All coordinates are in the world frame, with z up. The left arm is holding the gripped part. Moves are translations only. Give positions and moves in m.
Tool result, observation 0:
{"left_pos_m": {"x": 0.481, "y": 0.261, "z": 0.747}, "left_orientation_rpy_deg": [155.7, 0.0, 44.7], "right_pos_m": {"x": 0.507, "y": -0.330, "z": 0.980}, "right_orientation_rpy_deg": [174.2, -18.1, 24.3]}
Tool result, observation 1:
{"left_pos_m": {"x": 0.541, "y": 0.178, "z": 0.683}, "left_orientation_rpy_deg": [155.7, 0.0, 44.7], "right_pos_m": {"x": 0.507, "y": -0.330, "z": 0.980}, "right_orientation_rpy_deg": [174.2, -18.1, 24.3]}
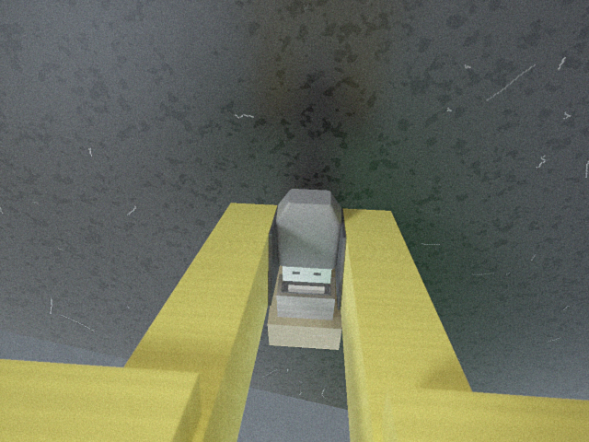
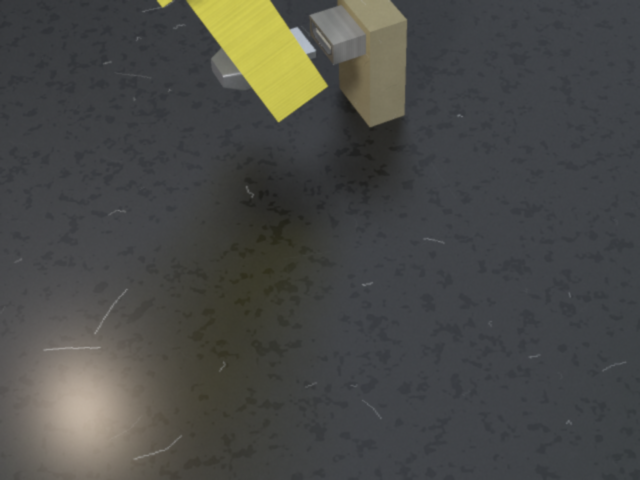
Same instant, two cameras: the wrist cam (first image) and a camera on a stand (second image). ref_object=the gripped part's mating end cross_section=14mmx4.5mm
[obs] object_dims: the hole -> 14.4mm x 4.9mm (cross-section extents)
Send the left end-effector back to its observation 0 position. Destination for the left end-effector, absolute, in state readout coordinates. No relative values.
{"x": 0.481, "y": 0.261, "z": 0.747}
